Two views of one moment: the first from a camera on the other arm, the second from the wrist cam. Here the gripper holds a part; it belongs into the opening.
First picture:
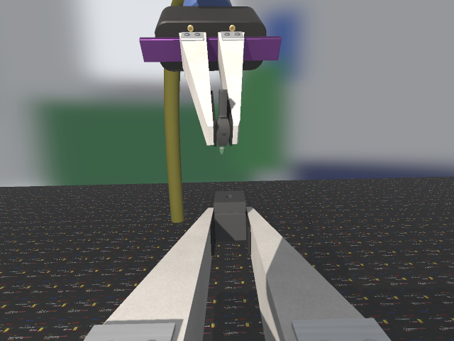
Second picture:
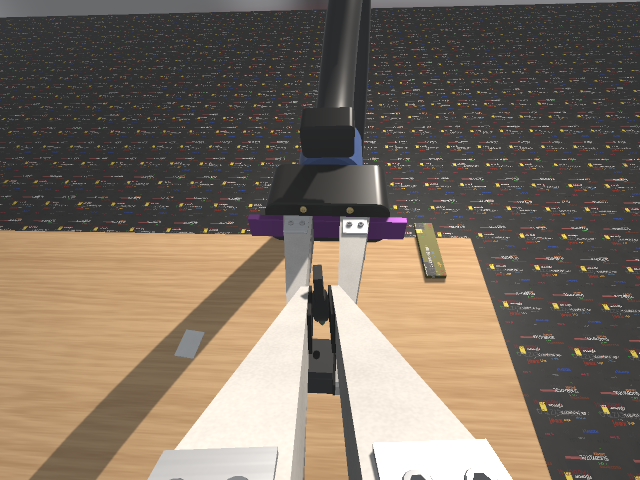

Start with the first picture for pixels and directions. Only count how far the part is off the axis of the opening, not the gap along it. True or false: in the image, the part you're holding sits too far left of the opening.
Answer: True
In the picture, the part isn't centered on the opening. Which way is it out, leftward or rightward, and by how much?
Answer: Leftward, 3.3 mm
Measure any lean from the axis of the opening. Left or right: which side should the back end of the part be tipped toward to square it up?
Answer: Left
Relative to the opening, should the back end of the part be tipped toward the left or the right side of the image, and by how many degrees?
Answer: Toward the left side, 3 degrees
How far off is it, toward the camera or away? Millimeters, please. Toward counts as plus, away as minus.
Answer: +1.7 mm
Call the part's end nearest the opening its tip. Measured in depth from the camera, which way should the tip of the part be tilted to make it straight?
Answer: Toward the camera
